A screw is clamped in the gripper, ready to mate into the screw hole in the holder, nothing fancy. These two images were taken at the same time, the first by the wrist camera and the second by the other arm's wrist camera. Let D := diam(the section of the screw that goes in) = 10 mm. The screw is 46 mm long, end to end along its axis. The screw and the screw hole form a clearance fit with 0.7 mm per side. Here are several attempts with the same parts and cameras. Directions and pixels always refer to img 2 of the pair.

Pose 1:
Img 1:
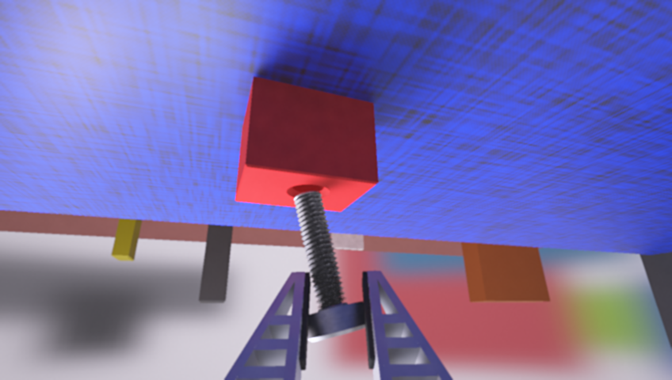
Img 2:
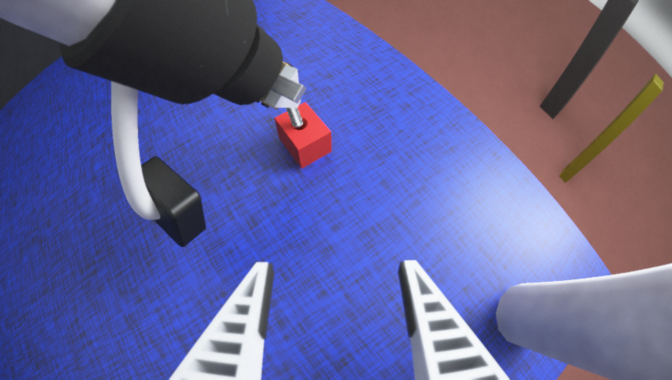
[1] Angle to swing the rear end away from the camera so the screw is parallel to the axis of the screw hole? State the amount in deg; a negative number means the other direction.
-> -9
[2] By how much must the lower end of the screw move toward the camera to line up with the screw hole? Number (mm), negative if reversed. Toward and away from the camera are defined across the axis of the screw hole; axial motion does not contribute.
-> -1.3

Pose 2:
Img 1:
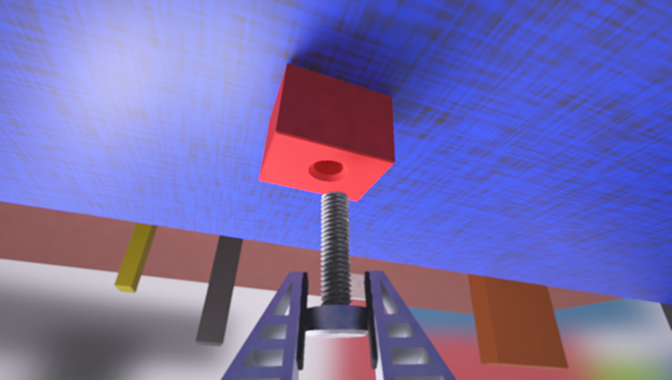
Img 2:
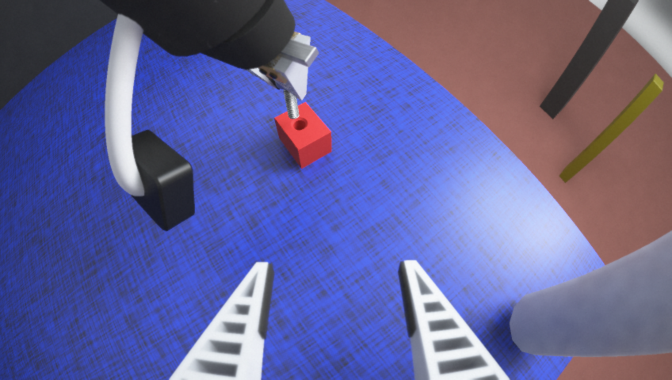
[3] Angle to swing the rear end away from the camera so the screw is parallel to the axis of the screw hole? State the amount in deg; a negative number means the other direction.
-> -4
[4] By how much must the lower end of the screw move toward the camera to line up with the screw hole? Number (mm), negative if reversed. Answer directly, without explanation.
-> 0.8

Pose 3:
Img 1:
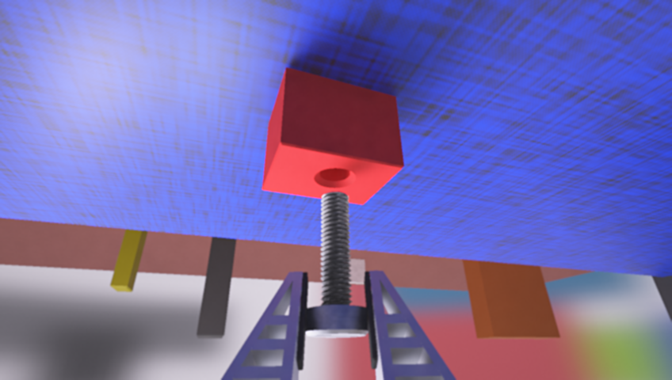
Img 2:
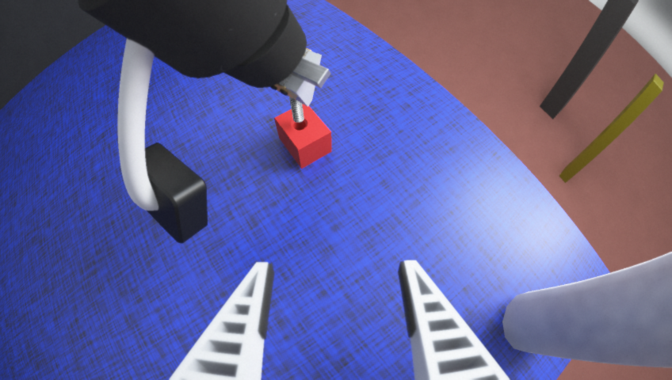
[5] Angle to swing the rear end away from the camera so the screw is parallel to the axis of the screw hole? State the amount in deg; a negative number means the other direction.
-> 0
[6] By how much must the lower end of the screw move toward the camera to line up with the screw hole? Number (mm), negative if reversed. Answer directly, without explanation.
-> 0.0

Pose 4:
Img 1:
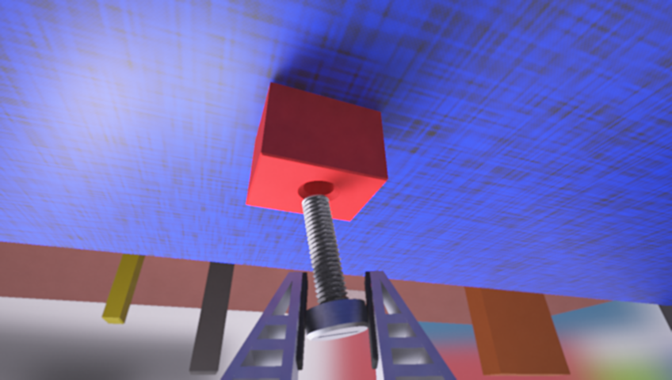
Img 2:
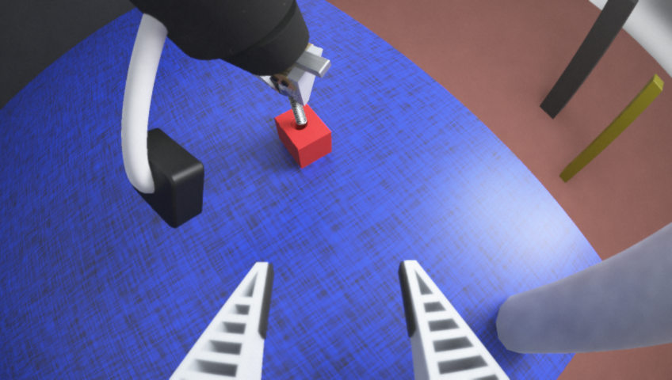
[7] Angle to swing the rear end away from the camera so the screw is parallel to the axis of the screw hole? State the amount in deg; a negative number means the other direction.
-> -8
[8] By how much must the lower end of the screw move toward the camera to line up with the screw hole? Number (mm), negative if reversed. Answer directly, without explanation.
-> 0.4

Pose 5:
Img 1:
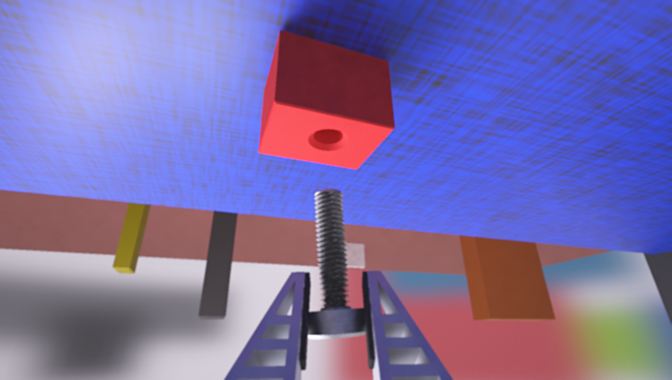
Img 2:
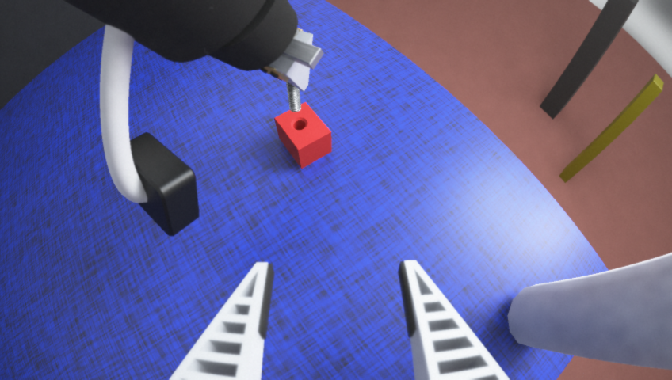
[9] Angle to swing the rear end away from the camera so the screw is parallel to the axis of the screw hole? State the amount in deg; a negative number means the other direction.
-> -6
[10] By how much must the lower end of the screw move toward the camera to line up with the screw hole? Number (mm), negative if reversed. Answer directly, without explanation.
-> -1.2

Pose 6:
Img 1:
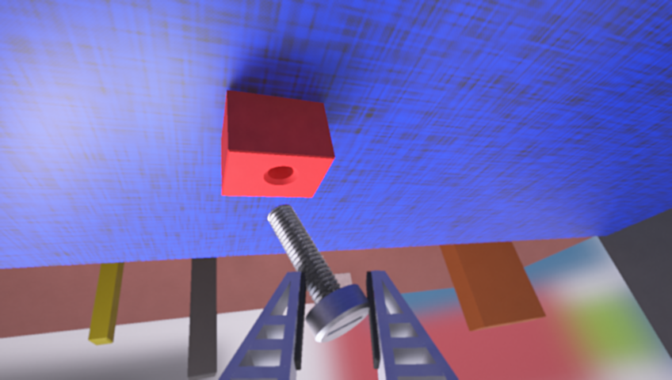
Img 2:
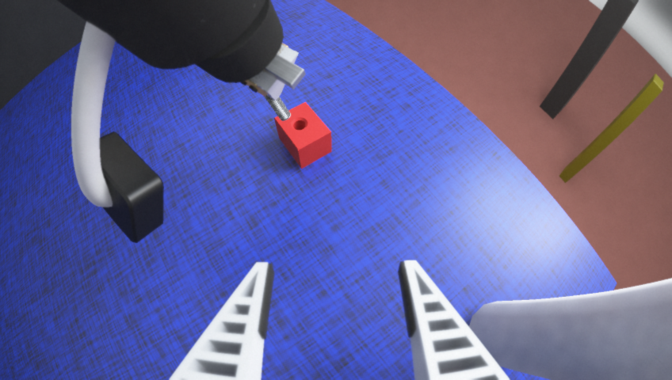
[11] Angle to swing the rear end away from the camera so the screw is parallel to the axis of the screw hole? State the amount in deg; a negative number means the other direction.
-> -11
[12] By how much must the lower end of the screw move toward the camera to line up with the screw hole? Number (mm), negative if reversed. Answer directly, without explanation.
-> -10.7
